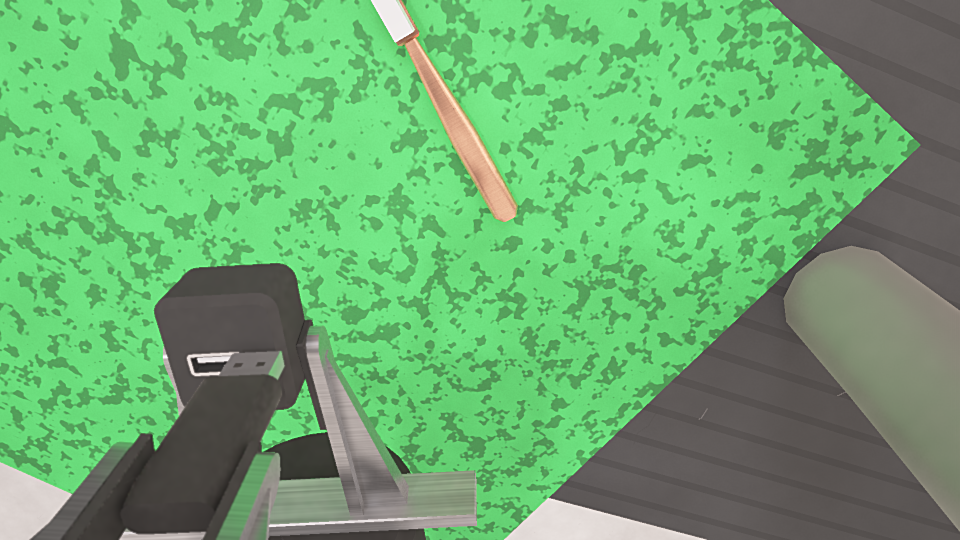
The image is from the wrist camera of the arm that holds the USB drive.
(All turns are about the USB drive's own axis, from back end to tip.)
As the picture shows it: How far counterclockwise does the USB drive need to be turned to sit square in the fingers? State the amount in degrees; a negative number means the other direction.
-8.6

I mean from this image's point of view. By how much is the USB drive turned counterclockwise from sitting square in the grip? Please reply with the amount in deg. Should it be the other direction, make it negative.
8.6
